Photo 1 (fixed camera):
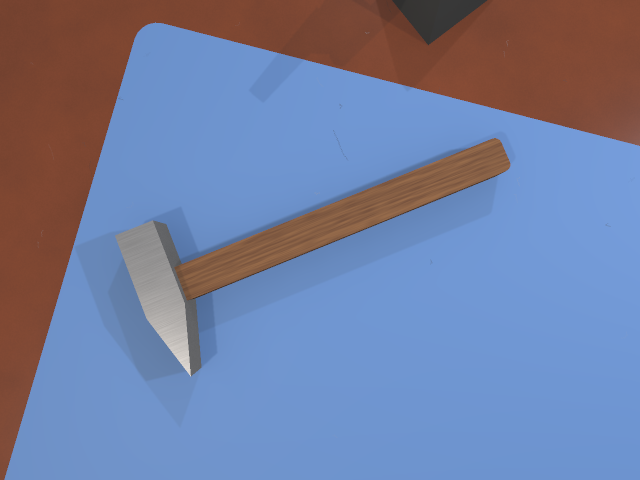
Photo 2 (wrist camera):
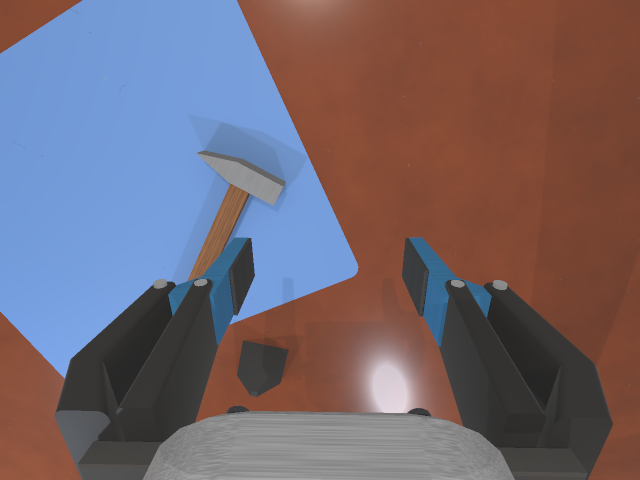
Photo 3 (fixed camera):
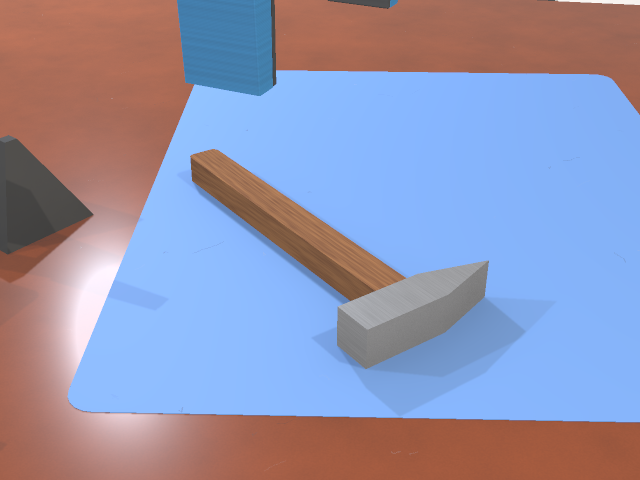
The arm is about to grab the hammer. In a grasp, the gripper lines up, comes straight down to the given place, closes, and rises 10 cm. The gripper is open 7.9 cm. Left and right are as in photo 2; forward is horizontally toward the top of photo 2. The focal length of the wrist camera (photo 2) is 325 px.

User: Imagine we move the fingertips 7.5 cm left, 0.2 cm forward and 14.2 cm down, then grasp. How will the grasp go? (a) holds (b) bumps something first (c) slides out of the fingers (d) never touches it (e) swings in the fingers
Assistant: a

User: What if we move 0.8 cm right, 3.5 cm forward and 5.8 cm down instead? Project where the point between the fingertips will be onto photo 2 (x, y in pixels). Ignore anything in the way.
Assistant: [340, 170]

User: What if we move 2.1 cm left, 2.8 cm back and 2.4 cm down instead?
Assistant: [294, 281]
